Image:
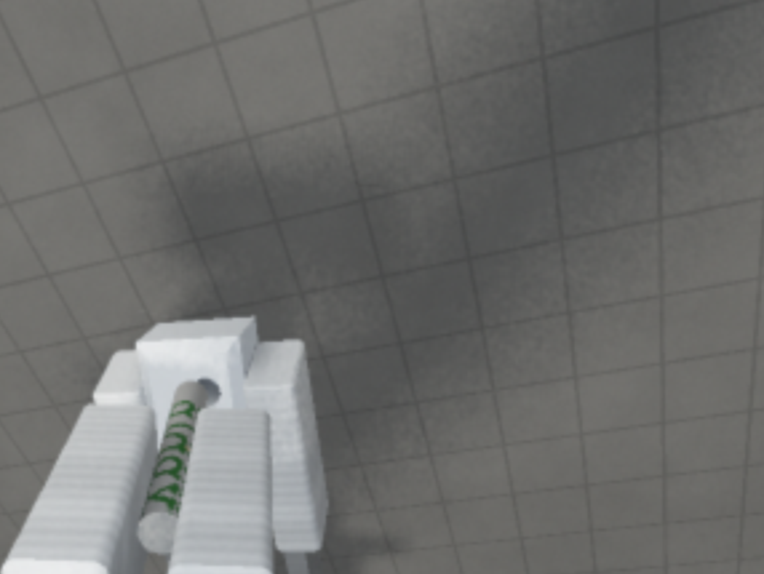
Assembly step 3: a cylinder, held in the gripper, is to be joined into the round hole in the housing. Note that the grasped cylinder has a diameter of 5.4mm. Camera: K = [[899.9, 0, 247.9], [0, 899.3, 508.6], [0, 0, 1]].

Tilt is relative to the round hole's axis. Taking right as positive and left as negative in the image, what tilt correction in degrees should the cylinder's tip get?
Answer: 11°
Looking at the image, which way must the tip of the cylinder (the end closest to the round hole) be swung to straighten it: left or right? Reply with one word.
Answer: right
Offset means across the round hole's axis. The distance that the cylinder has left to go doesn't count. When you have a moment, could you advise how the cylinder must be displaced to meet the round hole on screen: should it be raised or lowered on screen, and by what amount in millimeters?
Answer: Lowered, 7.0 mm
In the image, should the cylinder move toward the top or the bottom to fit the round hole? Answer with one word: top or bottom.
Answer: bottom
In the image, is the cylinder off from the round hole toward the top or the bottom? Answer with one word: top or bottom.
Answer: top
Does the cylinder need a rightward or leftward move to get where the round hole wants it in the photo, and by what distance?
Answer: Leftward, 3.5 mm
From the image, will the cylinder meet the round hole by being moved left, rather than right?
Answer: Yes
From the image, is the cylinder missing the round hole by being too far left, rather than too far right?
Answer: No
